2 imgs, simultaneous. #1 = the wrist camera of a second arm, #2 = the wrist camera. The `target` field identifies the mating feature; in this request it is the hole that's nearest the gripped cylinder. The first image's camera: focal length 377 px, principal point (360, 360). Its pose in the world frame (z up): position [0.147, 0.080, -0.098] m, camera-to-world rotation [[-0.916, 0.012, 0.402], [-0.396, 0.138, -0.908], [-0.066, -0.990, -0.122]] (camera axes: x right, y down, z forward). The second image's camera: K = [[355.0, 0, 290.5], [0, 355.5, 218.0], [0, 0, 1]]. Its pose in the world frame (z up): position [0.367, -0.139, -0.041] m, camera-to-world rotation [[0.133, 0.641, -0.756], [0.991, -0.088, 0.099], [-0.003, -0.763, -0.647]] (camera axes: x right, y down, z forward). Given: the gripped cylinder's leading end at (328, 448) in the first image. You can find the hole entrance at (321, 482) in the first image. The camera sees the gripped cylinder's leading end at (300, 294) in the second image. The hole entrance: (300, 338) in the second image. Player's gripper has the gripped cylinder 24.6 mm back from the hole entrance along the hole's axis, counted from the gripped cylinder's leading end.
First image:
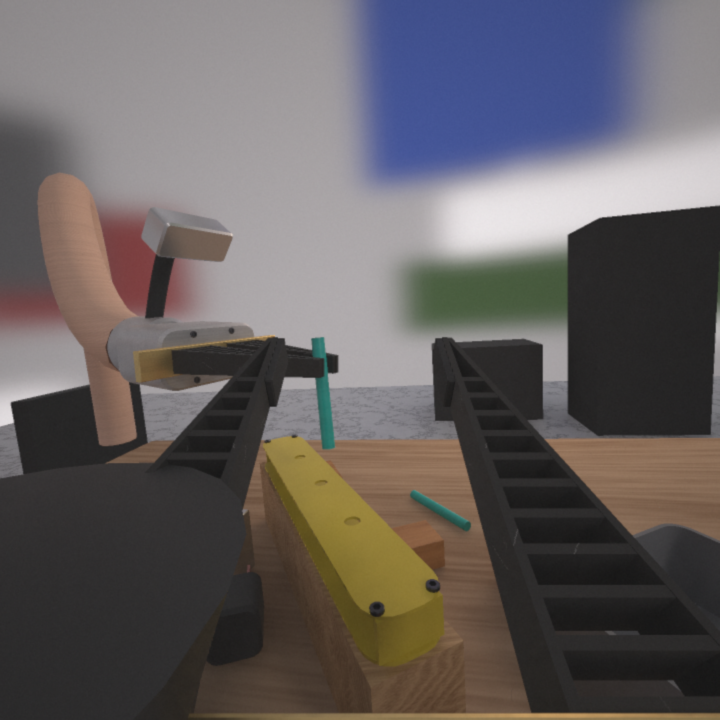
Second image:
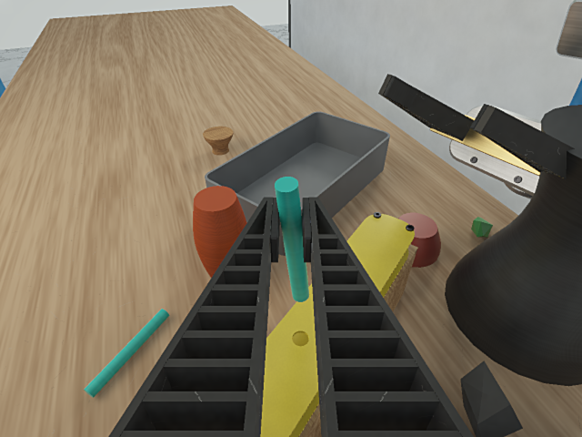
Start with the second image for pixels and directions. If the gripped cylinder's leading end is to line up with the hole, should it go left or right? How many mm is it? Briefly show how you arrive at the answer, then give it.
Tip at (300, 294), hole at (300, 338)
Gap along the axis ≈ 24.6 mm
Pushed straight in, it lands at (300, 323)
Its miss has a component of 0.7 px left
Scale that way ≈ 1.93 px/mm
Offset = 0.7 / 1.93 = 0.4 mm
Answer: Right, 0.4 mm

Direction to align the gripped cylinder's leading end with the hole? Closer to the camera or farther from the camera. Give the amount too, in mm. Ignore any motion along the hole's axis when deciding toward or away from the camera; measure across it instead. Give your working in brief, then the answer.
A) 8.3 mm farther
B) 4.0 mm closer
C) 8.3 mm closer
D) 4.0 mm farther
The second image: tip at (300, 294), hole at (300, 338)
The first image: tip at (328, 448), hole at (321, 482)
Let g be the gap along the axis, d the offset away from the second image's camera, and s the offset to the right in the second image
s ≈ -0.4 mm
In the second image it looks 19.9 mm out along the axis: 0.52 g + 0.86 d = 19.9
In the first image it looks 20.2 mm out along the axis: 0.91 g - 0.27 d - 0.31 s = 20.2
Solving: g = 24.5 mm, d = 8.3 mm
Answer: C

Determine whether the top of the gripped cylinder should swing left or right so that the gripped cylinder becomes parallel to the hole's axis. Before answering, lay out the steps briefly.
Tip at (300, 294)
50 mm back along its center line: (291, 223)
If it were straight, that would be at (302, 214)
The difference has a component of 10.8 px left
At about 2.59 px/mm, that's 10.8 / 2.59 = 4.2 mm
Its top leans asin(4.2 / 50) = 5° that way, so its tip points right
Answer: Right

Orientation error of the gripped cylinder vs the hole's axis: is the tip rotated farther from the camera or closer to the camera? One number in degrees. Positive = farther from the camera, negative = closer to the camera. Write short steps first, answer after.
If it were straight, the gripped cylinder would be seen about 38° from end-on
It's seen about 32° from end-on
Its top leans 38 - 32 = 6° closer to the camera, so its tip points farther from the camera
Answer: +6

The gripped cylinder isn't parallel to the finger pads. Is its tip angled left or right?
Right
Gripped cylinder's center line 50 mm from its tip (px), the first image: (320, 368)
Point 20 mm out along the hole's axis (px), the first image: (318, 453)
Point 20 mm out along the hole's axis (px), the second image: (301, 315)
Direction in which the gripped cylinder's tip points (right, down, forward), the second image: [0.09, 0.70, 0.71]
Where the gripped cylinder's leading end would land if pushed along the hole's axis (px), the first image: (331, 485)
